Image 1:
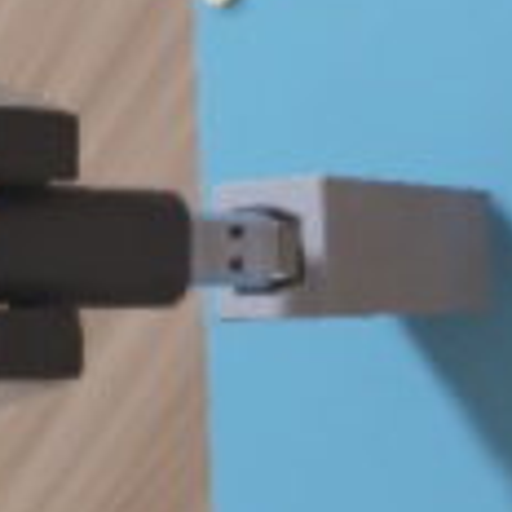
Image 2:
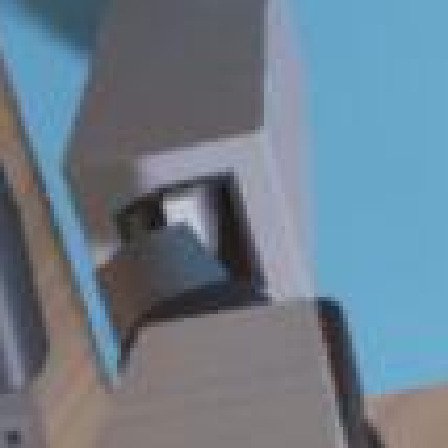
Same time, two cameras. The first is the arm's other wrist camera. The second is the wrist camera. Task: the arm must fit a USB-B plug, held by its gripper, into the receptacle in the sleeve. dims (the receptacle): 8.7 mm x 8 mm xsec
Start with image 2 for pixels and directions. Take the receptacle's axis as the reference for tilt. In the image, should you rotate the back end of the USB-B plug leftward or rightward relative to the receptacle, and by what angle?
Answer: Leftward, 20.7°
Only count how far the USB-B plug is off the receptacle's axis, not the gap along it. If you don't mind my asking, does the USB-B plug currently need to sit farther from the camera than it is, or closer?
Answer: closer
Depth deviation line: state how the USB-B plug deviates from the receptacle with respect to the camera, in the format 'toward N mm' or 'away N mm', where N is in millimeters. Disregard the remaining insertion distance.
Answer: away 0.8 mm
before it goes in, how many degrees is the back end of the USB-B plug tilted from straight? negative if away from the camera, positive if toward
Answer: +7.4°
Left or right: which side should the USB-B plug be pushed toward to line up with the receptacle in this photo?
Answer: right
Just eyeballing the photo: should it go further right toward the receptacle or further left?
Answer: It should go further right.
